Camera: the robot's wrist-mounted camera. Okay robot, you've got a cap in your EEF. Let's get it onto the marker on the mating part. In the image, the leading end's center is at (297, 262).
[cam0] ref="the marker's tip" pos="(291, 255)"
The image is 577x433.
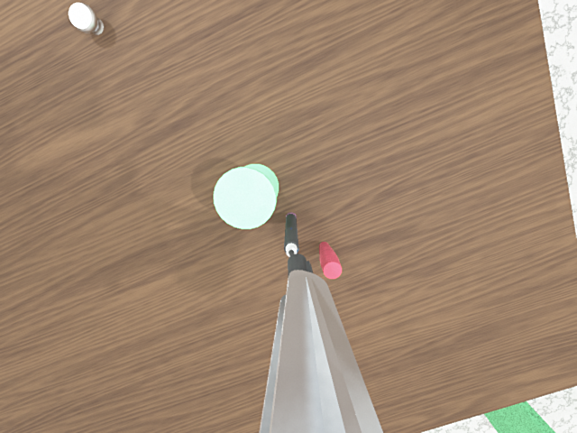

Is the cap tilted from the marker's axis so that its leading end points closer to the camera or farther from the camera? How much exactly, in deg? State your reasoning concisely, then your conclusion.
If it were straight, the cap would be seen about 25° from end-on
It's seen about 26° from end-on
Its back end leans 26 - 25 = 1° farther from the camera, so its leading end points closer to the camera
Final answer: closer, 1°

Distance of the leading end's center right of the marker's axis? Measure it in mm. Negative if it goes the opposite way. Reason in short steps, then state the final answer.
Leading end at (297, 262), marker at (291, 255)
Gap along the axis ≈ 9.4 mm
Pushed straight on, it lands at (296, 257)
Its miss has a component of 5.3 px right
Scale that way ≈ 1.3 px/mm
Offset = 5.3 / 1.3 = 4.1 mm
Final answer: 4.1

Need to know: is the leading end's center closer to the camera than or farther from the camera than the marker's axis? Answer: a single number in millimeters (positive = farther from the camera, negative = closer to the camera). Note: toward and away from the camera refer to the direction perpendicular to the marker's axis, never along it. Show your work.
Leading end at (297, 262), marker at (291, 255)
Gap along the axis ≈ 9.4 mm
Pushed straight on, it lands at (296, 257)
Its miss has a component of 2.3 px farther from the camera
Scale that way ≈ 1.21 px/mm
Offset = 2.3 / 1.21 = 1.9 mm
Final answer: 1.9
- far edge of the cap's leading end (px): (297, 271)
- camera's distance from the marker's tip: 19.8 cm
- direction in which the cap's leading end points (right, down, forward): [-0.03, -0.26, 0.96]
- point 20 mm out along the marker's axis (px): (291, 266)
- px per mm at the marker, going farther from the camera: 1.2
